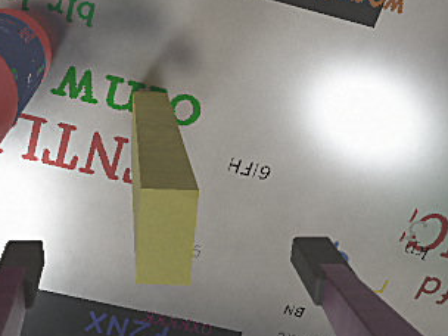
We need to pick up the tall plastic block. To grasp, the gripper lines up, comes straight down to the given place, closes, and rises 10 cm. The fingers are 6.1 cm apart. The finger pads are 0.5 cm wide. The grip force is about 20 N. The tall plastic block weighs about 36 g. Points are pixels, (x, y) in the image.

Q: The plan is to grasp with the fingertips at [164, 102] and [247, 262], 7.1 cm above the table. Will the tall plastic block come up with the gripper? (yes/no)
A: no
